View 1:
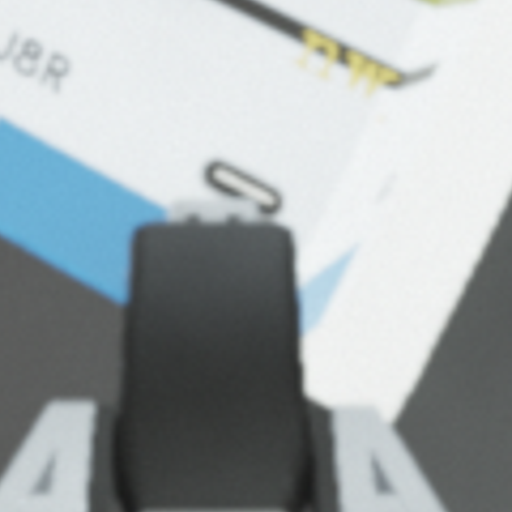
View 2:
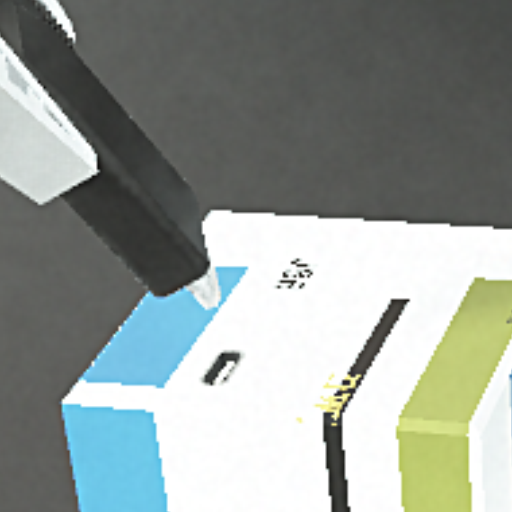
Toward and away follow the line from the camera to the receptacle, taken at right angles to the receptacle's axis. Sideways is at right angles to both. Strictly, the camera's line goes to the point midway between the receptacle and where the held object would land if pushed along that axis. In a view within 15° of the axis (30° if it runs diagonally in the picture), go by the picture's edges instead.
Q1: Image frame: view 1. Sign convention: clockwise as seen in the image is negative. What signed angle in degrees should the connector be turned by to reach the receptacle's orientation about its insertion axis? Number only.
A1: -21
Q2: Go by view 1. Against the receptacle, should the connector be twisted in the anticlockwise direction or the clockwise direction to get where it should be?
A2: clockwise
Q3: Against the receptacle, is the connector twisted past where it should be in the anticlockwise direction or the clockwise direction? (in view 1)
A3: anticlockwise
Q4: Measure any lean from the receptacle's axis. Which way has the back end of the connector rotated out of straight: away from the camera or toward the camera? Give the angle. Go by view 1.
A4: Toward the camera, 3°
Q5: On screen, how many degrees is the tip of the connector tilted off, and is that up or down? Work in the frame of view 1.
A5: 32°, up
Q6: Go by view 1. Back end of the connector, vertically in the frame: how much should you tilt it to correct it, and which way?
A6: 32°, up
